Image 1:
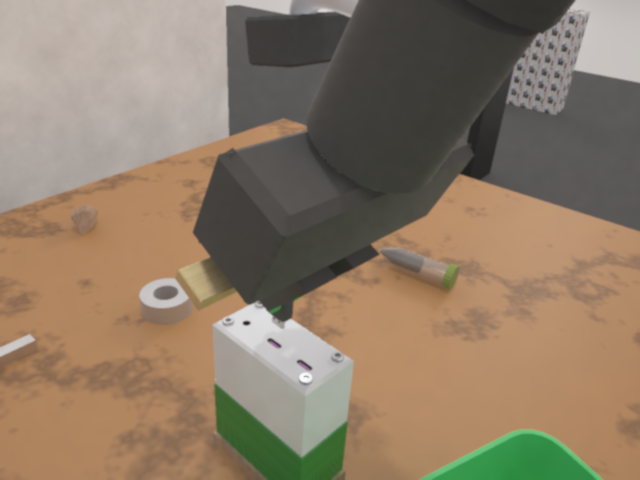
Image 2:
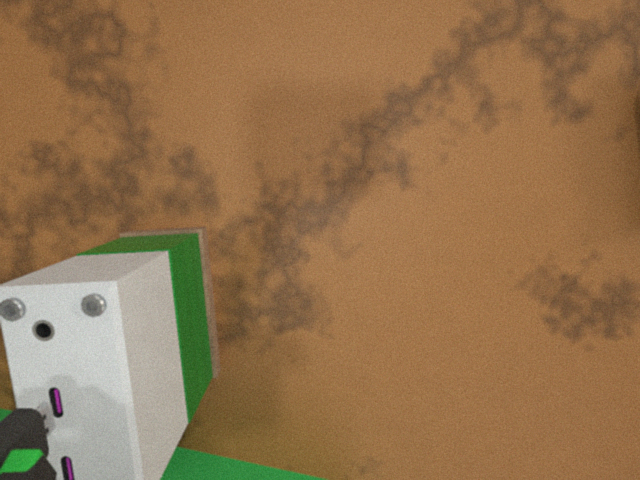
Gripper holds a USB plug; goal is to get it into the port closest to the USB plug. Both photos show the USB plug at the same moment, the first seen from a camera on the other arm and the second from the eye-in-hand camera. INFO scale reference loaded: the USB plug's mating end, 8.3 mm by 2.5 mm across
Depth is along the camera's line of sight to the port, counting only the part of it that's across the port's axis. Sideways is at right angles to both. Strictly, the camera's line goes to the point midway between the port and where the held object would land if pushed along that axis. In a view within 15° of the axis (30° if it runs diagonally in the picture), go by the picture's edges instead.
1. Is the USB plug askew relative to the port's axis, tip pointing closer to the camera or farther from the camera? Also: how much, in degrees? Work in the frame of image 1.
farther, 1.9°
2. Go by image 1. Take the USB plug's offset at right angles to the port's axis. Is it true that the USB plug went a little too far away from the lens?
Yes
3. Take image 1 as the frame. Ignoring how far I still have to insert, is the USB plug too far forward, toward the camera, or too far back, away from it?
It's too far back.
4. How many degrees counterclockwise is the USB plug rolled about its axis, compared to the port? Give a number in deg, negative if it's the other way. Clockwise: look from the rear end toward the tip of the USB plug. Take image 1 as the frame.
-1.0
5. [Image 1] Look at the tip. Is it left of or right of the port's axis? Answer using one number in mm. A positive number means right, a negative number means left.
+2
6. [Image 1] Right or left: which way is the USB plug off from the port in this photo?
It's off to the right.
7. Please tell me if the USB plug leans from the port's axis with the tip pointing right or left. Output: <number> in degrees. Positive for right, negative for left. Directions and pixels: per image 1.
-1.7
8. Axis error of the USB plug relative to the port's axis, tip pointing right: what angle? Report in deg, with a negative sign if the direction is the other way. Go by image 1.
-1.7
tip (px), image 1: x=278, y=324
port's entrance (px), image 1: x=274, y=343
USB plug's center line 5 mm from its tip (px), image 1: x=278, y=316
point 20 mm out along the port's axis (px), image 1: x=275, y=309
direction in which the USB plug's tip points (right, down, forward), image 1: [-0.09, 0.84, 0.53]
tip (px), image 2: x=49, y=415
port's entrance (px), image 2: x=55, y=402
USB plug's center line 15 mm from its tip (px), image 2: x=7, y=457
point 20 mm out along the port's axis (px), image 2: x=3, y=450
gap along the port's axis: 9 mm
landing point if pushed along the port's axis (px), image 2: x=68, y=397
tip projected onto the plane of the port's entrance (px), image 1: x=277, y=338
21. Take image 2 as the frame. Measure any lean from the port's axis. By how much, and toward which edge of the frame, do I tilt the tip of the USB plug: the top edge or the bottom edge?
1.9° toward the bottom edge
